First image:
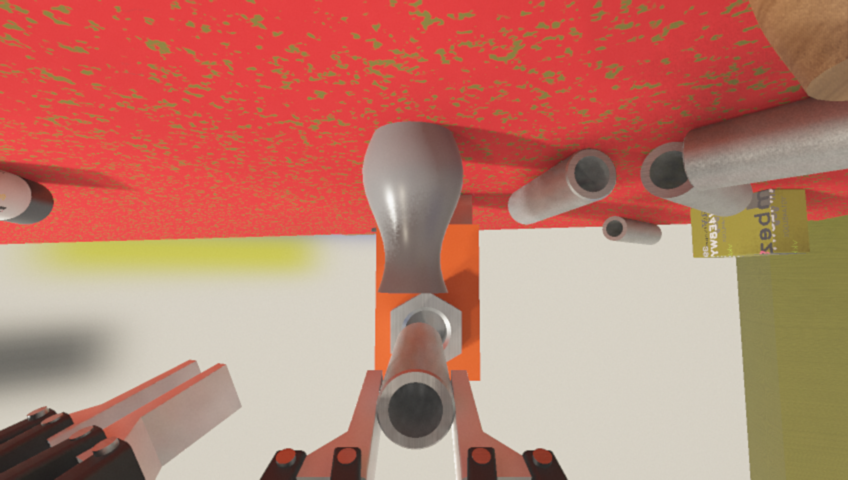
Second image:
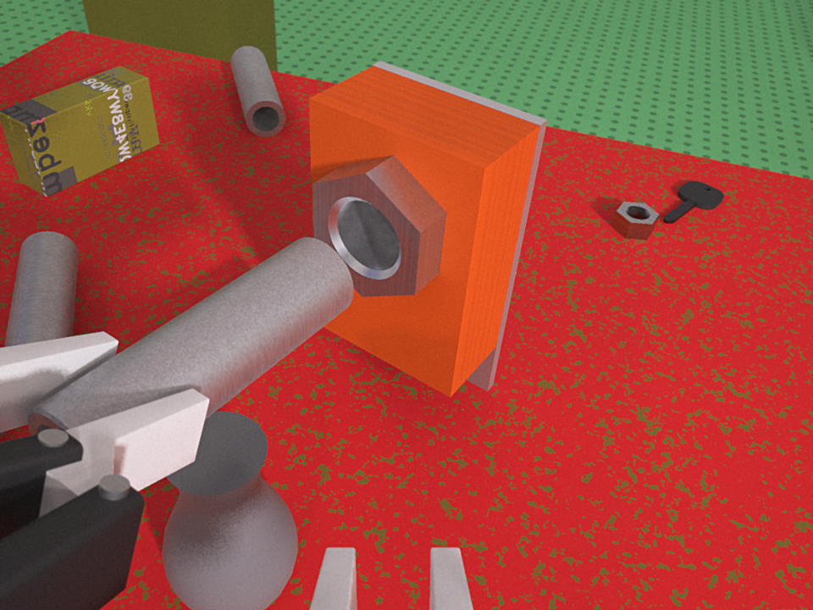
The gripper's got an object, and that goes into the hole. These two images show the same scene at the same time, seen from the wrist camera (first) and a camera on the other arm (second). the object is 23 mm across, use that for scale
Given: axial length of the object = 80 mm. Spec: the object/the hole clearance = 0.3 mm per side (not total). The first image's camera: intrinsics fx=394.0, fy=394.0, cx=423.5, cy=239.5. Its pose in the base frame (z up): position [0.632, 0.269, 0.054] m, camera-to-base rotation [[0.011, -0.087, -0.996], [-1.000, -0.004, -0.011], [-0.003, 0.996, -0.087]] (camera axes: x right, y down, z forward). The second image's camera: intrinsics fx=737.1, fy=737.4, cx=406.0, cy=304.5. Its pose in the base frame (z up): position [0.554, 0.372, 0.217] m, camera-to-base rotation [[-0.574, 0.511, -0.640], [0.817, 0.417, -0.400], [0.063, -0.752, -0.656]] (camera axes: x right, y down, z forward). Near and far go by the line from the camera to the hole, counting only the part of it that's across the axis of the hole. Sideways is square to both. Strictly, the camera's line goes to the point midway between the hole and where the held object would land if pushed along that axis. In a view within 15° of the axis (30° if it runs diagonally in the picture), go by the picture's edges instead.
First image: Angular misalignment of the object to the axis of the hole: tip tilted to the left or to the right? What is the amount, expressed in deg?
Right, 1 degree
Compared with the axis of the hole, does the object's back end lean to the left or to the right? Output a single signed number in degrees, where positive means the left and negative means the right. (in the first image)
+1
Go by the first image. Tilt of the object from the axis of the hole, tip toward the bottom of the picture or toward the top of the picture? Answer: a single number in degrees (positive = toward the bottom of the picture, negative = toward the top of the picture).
-3
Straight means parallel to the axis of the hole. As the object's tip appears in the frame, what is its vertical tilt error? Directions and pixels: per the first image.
Tip tilted up
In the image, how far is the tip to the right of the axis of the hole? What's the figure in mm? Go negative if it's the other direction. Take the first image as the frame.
-3.8
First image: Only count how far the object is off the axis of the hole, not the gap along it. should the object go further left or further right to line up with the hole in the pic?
further right
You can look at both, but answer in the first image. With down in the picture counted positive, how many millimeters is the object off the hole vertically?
3.2 mm
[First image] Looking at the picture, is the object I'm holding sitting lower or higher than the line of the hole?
lower
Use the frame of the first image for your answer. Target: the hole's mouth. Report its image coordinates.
[426, 332]
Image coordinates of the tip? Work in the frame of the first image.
[419, 346]
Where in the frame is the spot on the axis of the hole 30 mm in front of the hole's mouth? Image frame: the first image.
[427, 341]
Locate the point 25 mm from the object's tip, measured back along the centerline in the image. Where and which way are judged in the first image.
[418, 359]
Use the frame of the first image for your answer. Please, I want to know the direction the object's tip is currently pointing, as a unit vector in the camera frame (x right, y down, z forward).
[0.00, 0.04, 1.00]
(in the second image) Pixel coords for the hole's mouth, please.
[363, 239]
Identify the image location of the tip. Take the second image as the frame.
[320, 275]
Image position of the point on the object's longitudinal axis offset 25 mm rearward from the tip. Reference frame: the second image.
[256, 320]
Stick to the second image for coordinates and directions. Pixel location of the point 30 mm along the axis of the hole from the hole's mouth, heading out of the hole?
[296, 289]
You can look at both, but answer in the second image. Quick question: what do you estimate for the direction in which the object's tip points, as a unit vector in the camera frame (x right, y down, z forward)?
[0.56, -0.48, 0.67]
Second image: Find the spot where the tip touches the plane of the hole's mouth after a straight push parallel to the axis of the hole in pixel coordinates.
[374, 235]
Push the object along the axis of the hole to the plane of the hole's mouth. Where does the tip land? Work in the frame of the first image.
[419, 338]
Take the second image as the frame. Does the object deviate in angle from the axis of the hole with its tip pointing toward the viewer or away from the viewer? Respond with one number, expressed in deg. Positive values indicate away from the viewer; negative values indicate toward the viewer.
+2
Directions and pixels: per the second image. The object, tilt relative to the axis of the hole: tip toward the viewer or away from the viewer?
Away
